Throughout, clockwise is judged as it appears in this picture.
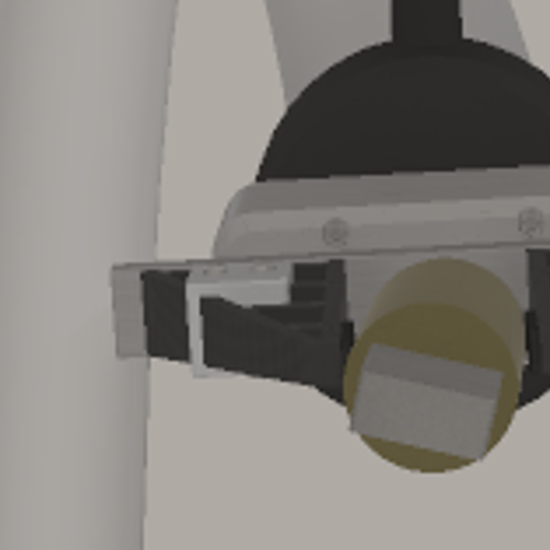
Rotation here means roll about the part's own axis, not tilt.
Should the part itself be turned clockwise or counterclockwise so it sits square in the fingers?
Counterclockwise
